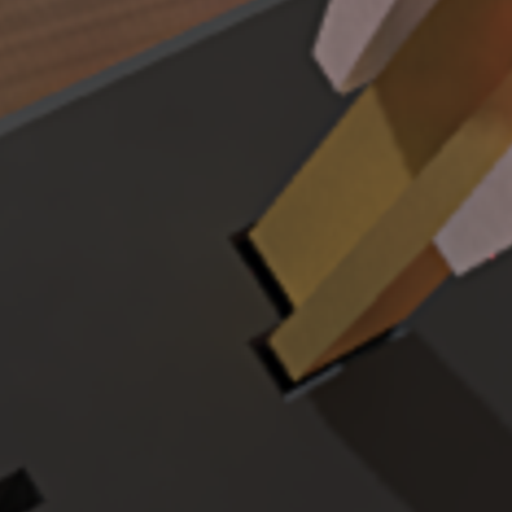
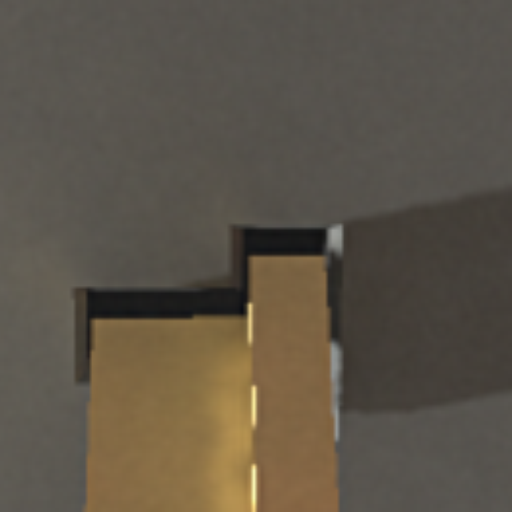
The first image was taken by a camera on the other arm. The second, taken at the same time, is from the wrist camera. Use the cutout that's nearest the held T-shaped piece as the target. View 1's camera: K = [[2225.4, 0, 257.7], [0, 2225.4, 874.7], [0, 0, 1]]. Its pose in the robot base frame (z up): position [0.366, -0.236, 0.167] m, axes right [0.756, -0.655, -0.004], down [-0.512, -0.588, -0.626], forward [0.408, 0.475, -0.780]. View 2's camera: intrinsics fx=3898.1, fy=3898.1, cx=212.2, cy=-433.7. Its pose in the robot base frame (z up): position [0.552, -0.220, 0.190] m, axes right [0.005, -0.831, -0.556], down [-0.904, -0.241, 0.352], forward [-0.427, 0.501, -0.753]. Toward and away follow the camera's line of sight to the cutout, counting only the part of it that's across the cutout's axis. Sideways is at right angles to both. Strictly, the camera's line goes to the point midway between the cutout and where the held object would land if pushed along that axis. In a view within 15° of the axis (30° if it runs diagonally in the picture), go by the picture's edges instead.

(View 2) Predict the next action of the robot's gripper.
It's lined up and straight, so push it straight in.
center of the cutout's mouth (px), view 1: (302, 293)
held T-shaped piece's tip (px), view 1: (309, 287)
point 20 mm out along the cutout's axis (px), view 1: (432, 146)
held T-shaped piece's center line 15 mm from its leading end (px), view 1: (405, 180)
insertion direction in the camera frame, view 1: [-0.36, 0.20, 0.91]
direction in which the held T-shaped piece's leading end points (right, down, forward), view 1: [-0.37, 0.19, 0.91]
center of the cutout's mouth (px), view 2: (207, 336)
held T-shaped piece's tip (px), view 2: (208, 351)
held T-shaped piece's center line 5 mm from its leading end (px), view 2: (209, 424)
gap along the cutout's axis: 0.0011 m
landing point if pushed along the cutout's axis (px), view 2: (208, 336)
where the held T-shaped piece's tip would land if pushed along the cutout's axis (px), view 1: (303, 294)
